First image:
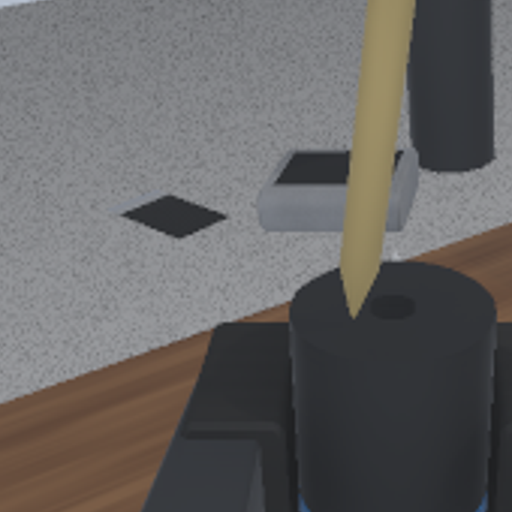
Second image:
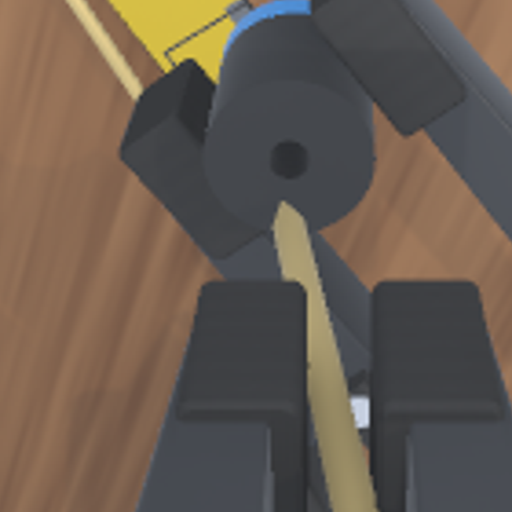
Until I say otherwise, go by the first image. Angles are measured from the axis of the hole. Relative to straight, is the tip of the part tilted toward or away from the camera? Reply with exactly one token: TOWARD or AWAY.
AWAY
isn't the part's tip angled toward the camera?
no
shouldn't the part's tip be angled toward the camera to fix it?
yes
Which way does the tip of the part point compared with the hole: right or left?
Left
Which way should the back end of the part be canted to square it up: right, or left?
It should be canted left.
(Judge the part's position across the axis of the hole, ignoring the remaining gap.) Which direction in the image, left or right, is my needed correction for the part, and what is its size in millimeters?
Right, 3.4 mm
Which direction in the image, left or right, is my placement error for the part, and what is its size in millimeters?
Left, 3.4 mm
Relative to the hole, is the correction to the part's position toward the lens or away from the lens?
Away from the lens
